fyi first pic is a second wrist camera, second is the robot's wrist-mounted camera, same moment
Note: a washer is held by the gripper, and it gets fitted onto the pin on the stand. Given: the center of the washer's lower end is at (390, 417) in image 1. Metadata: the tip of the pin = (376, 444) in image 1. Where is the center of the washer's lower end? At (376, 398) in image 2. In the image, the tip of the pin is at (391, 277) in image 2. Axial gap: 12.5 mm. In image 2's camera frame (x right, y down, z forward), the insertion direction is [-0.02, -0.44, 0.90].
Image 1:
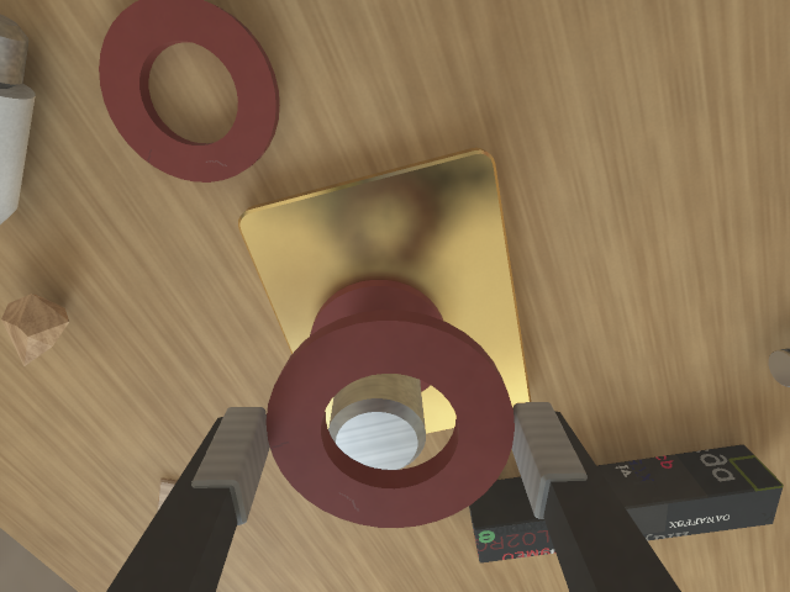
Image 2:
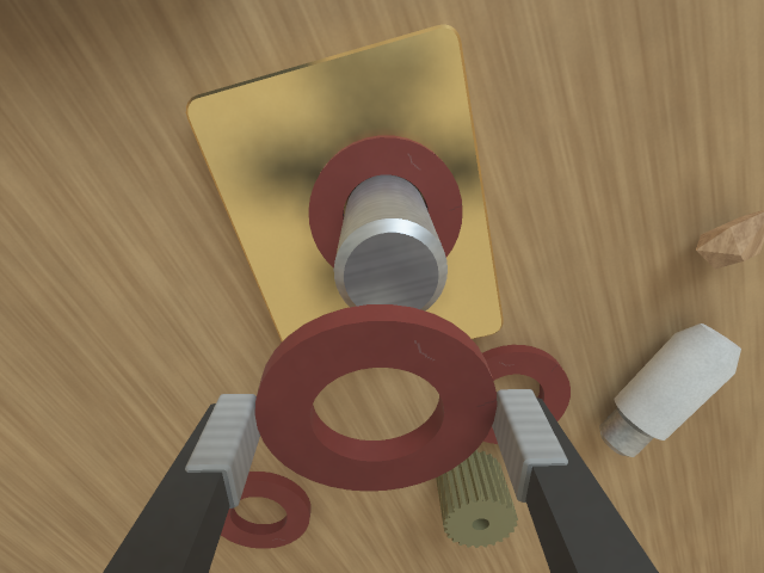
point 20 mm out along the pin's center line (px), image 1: (374, 525)
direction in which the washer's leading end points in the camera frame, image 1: [0.02, -0.34, 0.94]
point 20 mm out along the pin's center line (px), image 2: (396, 333)
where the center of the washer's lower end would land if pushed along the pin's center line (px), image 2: (376, 358)
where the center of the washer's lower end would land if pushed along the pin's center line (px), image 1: (390, 375)
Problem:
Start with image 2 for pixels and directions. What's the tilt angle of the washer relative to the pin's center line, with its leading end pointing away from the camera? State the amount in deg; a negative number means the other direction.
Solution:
-6
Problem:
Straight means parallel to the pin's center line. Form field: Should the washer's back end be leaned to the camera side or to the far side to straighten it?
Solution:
The back end should be leaned 6° to the camera side.
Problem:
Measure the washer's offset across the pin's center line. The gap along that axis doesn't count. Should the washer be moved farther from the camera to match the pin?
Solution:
No
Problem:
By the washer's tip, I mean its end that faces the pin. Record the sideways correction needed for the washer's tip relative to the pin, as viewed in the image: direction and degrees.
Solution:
Right, 2°
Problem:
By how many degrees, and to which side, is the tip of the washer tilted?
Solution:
2° to the left
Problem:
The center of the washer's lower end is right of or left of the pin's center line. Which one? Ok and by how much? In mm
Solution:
left, 4 mm
